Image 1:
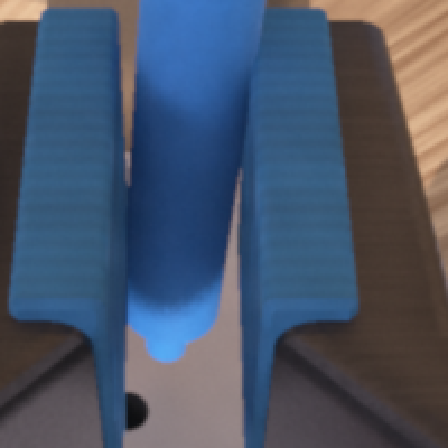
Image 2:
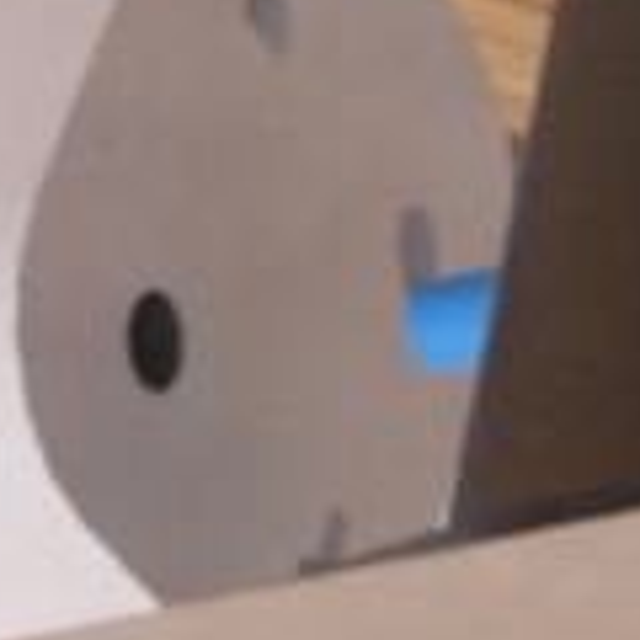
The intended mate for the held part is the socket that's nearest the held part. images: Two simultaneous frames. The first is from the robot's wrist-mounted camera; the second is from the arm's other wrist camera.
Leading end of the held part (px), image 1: [165, 346]
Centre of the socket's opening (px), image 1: [127, 411]
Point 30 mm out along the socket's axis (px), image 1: [151, 241]
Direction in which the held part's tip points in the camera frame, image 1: [-0.07, 0.66, 0.75]
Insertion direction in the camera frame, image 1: [-0.10, 0.55, 0.83]
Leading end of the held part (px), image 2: [425, 327]
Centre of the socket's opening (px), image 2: [155, 341]
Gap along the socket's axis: 10 mm
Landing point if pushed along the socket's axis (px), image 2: [204, 341]
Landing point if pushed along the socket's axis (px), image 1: [157, 392]

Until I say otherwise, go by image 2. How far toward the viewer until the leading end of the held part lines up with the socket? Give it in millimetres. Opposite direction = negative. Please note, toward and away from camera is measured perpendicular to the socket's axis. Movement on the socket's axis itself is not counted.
+3

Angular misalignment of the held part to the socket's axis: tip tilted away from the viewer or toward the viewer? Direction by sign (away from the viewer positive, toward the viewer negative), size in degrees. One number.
-4

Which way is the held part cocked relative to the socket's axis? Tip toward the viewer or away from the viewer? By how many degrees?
Toward, 4 degrees

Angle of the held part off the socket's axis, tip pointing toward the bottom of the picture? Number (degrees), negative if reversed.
+7

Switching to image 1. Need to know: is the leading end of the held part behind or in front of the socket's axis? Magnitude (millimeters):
Behind, 2 mm

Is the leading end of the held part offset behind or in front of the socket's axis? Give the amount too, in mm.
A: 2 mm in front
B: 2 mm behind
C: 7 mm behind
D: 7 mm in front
B
